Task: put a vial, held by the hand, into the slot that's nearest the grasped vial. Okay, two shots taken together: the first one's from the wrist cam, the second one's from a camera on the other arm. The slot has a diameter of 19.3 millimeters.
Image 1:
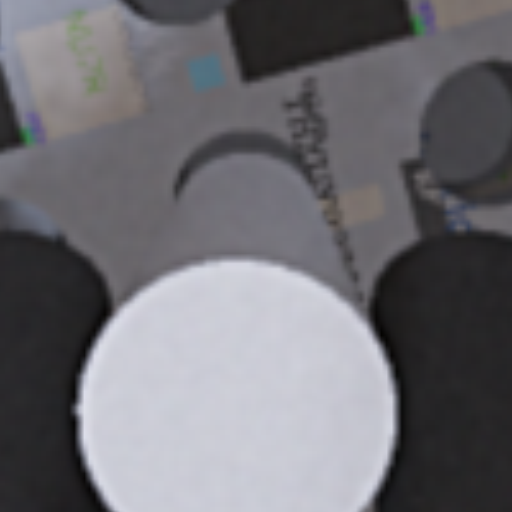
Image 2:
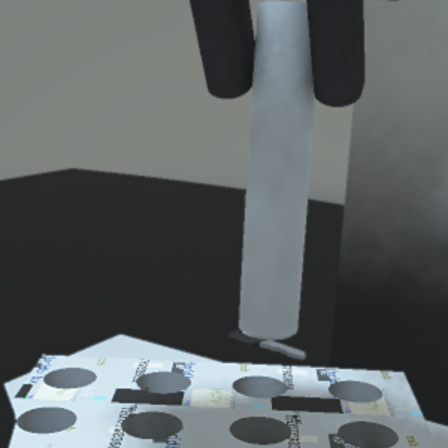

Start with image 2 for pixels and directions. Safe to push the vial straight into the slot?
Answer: Yes. It's lined up and straight, so push it straight in.
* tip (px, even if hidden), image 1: [247, 228]
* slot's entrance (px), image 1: [245, 202]
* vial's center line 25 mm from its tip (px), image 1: [245, 257]
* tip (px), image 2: [268, 330]
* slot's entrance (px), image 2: [260, 430]
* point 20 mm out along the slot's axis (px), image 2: [264, 370]
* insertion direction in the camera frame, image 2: [-0.07, 0.90, 0.43]
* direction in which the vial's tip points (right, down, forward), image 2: [-0.07, 0.90, 0.43]
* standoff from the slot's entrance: 32.7 mm
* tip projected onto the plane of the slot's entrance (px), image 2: [261, 430]
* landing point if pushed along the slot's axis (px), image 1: [248, 201]
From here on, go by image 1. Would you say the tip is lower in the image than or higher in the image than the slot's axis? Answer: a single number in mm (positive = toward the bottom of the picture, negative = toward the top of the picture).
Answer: -0.1
